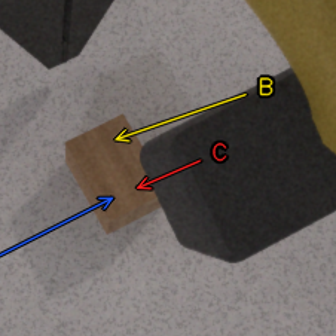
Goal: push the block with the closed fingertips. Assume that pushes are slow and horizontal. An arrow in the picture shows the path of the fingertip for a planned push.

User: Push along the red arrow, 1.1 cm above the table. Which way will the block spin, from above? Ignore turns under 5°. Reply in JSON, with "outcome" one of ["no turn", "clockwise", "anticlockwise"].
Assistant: {"outcome": "clockwise"}
